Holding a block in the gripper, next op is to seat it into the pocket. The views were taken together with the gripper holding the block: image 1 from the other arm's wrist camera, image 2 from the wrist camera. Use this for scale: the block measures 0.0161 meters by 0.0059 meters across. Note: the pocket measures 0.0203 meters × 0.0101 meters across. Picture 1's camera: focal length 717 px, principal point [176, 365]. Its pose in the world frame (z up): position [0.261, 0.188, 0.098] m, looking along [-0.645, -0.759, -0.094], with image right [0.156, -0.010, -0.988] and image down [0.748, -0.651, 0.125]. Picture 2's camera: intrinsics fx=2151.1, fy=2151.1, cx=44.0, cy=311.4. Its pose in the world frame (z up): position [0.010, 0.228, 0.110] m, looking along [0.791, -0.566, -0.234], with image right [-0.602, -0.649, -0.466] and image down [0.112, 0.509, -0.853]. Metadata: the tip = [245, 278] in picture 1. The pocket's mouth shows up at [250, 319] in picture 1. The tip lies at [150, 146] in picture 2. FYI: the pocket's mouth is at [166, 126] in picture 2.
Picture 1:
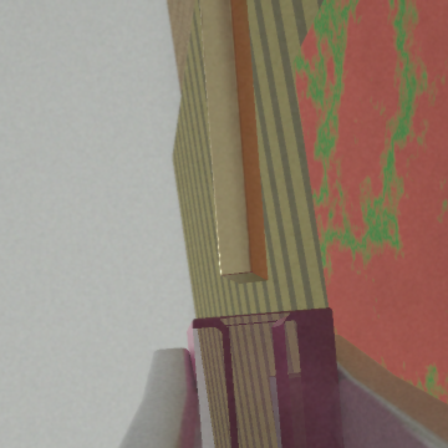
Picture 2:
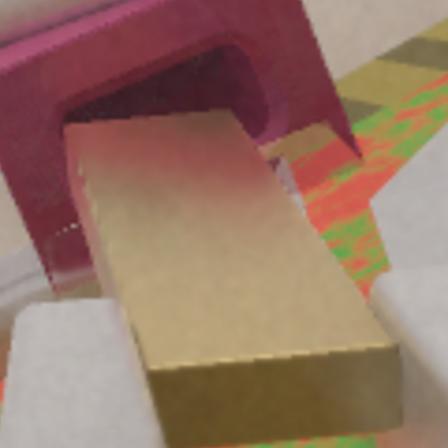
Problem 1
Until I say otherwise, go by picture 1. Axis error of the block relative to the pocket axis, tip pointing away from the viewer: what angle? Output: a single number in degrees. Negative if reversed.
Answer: 0
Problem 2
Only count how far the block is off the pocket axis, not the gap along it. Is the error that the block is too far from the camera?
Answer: No
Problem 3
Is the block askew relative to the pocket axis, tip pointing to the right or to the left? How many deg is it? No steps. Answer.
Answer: 0°
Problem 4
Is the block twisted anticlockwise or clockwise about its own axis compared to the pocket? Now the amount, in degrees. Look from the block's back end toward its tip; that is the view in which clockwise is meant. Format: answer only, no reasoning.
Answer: 18° clockwise
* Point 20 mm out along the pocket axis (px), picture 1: [241, 214]
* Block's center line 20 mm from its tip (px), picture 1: [237, 171]
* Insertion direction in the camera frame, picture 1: [0.08, 1.00, 0.00]
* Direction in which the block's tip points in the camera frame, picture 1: [0.08, 1.00, 0.00]
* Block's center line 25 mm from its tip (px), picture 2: [181, 210]
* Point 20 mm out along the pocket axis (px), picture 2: [191, 170]
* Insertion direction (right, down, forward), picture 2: [-0.06, -0.28, 0.96]
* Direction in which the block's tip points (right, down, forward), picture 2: [-0.06, -0.29, 0.96]
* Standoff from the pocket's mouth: 7.6 mm
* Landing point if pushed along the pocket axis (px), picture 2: [142, 130]
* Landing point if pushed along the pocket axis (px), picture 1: [248, 319]
